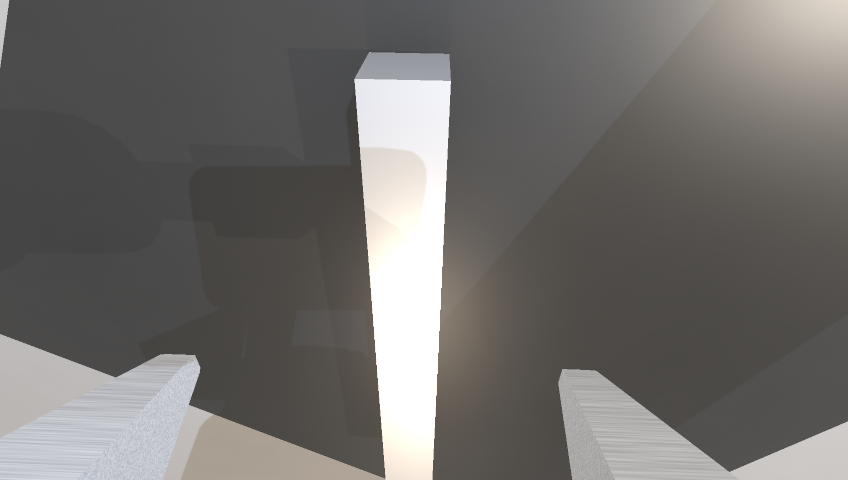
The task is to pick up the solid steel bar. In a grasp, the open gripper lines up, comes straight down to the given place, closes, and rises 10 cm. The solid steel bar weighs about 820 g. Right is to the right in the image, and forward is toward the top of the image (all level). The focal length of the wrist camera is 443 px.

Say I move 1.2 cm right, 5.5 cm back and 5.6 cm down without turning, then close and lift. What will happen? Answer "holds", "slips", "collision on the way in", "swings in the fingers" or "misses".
holds
